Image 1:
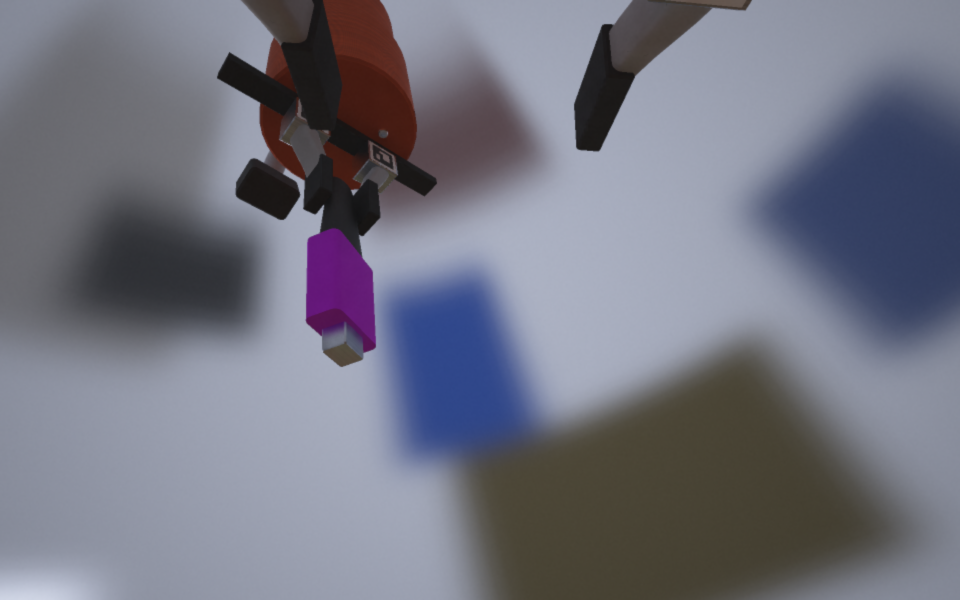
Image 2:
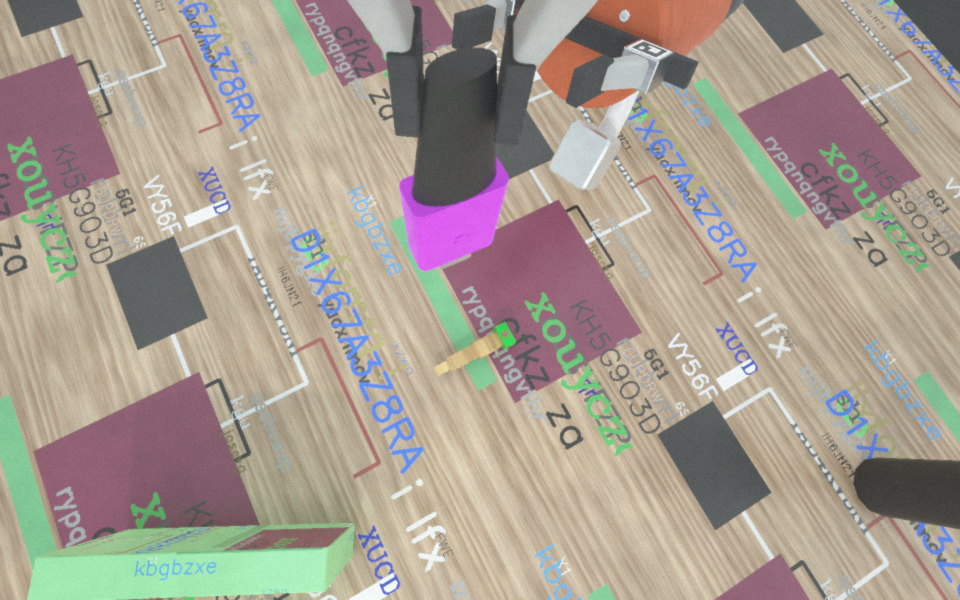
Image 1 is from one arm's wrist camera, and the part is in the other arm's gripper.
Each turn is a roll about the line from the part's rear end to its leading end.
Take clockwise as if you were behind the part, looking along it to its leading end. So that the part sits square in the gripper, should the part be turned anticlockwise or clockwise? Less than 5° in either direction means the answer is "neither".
Clockwise
